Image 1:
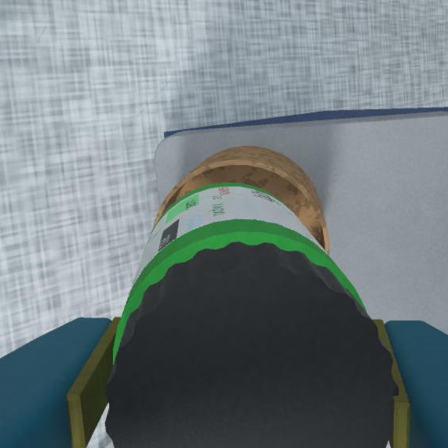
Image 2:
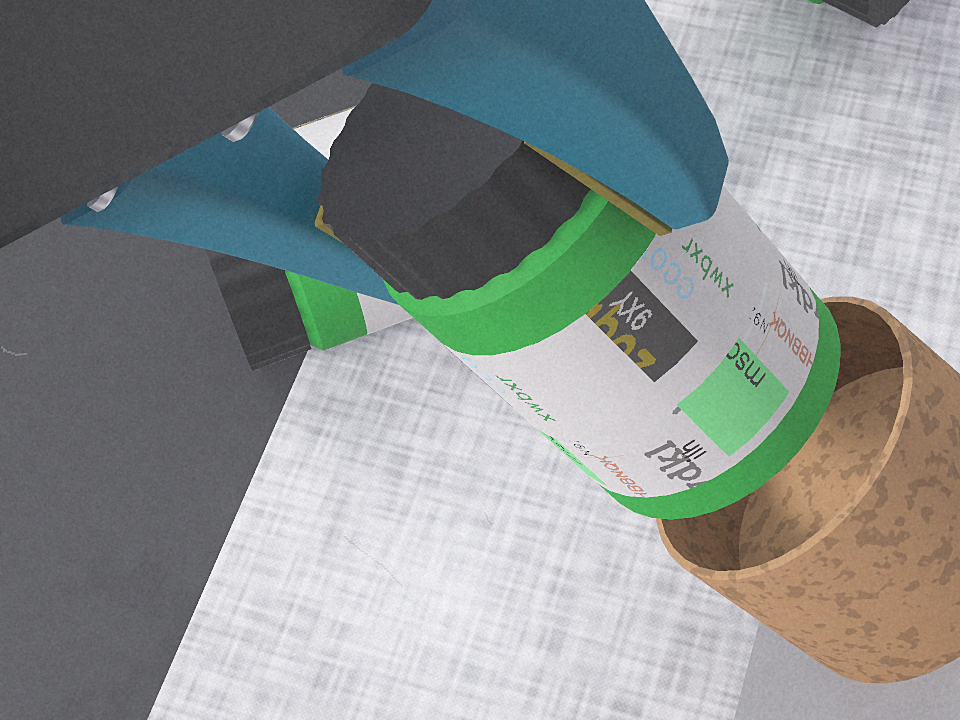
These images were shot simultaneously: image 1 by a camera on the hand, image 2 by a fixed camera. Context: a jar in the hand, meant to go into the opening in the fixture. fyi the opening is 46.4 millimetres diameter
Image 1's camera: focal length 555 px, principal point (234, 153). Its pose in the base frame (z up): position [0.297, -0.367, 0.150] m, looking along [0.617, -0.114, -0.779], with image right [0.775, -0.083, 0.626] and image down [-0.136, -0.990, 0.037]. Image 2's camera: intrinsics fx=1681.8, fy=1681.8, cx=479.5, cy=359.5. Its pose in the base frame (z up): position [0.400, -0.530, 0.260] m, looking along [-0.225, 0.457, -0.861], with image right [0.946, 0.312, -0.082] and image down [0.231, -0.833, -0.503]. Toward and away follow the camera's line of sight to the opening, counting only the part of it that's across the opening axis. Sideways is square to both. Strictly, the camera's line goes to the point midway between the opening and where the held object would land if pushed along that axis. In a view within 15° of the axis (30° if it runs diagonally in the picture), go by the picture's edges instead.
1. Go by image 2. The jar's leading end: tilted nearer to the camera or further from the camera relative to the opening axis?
further
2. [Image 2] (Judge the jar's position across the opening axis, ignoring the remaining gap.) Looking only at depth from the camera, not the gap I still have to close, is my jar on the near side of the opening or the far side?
It's on the far side.
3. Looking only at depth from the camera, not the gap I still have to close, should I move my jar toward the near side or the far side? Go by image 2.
Toward the near side.
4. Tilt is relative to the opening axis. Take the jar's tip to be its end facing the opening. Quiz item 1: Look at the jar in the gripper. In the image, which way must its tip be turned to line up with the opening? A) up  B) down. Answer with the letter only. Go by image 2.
A
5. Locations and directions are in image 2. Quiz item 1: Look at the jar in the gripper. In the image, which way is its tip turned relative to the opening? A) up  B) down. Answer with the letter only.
B
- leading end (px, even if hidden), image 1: (227, 262)
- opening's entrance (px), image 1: (238, 249)
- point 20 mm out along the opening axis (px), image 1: (231, 273)
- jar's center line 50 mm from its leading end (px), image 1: (243, 352)
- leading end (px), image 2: (719, 402)
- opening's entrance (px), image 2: (774, 432)
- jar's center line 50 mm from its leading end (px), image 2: (518, 196)
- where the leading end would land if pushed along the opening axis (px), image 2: (764, 436)
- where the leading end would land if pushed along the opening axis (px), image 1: (231, 251)
